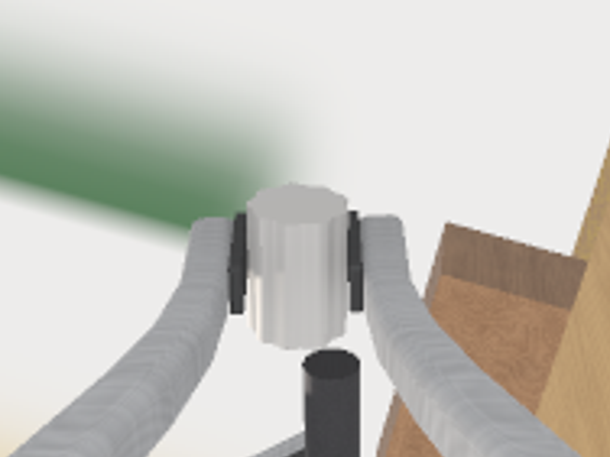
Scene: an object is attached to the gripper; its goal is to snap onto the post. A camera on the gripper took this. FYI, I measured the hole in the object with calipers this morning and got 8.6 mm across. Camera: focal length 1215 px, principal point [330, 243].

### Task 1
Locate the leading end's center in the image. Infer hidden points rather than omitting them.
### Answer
[298, 326]
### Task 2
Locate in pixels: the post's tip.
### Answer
[331, 363]
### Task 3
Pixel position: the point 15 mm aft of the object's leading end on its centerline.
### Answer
[298, 230]
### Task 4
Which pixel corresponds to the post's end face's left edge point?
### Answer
[302, 364]
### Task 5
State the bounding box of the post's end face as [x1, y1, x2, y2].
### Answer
[302, 348, 360, 379]
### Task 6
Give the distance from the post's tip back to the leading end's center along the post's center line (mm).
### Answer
5 mm
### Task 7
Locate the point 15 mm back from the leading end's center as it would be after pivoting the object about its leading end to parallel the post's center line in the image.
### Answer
[295, 232]
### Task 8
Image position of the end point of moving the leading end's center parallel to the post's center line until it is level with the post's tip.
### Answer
[298, 355]
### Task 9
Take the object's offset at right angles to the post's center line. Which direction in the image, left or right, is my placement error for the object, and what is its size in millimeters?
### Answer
Left, 5 mm
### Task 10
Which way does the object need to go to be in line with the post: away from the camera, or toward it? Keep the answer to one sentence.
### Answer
It needs to go toward the camera.
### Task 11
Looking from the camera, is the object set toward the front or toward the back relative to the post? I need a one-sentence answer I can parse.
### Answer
It is set toward the back.
